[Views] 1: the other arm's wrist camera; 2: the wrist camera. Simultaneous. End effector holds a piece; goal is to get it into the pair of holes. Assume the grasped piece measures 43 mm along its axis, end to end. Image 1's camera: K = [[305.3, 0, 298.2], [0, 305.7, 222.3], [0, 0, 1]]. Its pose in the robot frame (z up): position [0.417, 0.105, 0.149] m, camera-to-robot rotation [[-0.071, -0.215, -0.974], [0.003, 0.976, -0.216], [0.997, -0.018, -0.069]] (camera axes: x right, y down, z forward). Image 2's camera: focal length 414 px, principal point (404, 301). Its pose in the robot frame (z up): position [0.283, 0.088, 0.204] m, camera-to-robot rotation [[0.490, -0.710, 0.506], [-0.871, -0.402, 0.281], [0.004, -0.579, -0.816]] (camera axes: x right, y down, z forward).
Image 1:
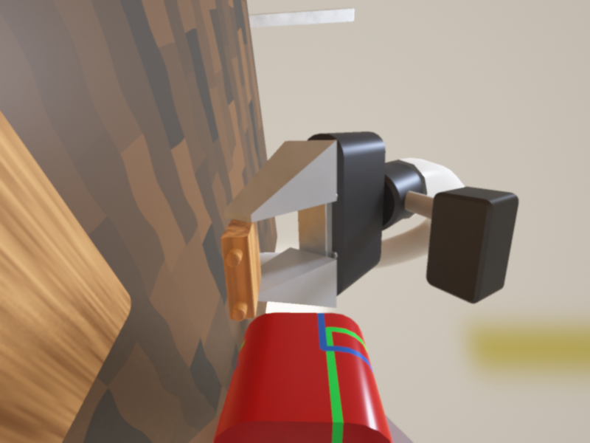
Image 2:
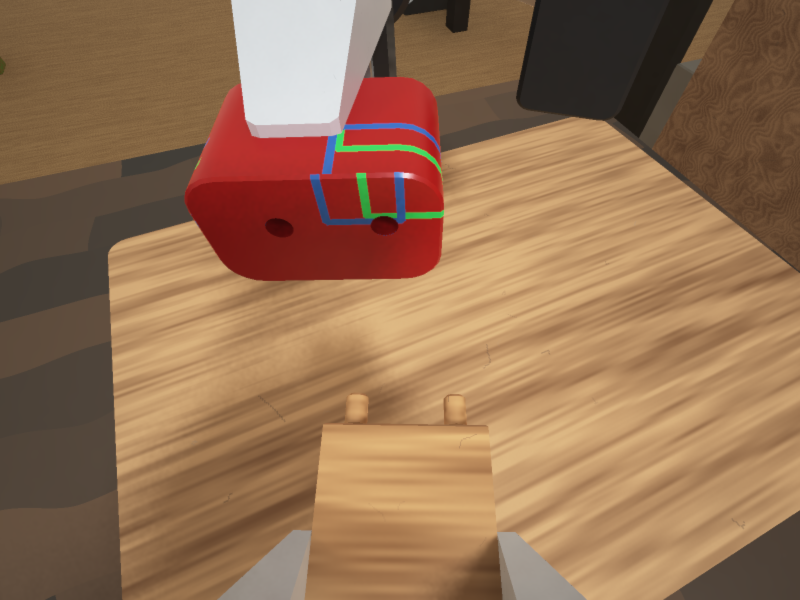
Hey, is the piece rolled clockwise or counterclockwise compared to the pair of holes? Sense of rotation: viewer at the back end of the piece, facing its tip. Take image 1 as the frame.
clockwise

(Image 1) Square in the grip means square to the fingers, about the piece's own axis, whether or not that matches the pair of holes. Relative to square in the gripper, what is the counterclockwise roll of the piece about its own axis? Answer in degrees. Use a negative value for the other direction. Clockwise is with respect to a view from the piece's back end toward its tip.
0

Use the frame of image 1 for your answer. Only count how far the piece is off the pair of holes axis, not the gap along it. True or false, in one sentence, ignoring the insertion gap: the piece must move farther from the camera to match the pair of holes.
True, it must move farther from the camera.

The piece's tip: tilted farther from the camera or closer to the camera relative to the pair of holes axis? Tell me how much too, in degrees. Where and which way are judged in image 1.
closer, 1 degree

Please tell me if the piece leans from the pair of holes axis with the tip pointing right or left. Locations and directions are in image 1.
right

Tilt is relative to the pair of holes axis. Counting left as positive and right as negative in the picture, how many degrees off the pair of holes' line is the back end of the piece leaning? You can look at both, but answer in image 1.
4°
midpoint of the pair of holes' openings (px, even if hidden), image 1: (313, 381)
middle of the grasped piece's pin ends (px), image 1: (235, 289)
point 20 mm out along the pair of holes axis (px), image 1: (312, 334)
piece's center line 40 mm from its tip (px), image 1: (248, 247)
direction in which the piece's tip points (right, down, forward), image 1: [0.05, 0.28, -0.96]
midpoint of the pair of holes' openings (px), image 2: (331, 227)
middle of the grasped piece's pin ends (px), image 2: (406, 395)
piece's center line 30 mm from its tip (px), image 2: (404, 561)
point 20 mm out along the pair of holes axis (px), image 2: (319, 315)
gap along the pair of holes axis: 25 mm
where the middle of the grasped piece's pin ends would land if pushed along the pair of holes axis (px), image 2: (406, 299)
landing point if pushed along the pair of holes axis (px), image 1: (215, 336)

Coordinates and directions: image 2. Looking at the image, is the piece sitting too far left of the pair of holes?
No

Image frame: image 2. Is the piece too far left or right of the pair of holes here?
right
